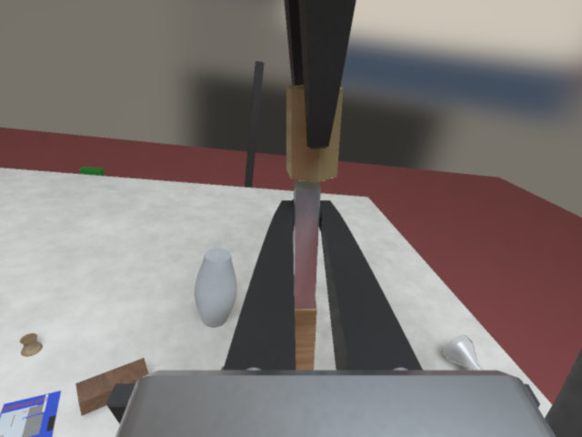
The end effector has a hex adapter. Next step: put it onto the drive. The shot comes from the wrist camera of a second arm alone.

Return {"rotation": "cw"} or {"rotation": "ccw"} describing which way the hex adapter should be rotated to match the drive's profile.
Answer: {"rotation": "ccw"}

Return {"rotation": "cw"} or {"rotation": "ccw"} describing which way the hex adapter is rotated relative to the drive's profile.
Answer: {"rotation": "cw"}

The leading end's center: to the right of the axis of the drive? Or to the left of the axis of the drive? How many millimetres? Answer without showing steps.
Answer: right, 1.9 mm

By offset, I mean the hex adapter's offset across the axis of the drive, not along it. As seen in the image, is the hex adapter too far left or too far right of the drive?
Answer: Too far right

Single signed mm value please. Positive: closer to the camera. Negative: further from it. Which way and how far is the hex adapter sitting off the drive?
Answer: -3.3

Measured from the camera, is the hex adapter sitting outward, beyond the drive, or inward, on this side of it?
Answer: Outward
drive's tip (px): (306, 184)
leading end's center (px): (311, 173)
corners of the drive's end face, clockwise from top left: (293, 180), (318, 180), (320, 189), (294, 189)
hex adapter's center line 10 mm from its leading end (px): (311, 153)
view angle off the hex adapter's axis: 70.6°
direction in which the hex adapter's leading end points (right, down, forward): [0.00, 0.89, 0.45]
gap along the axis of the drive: 4.5 mm
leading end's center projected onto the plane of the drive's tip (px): (310, 182)
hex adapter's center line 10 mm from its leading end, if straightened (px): (311, 153)
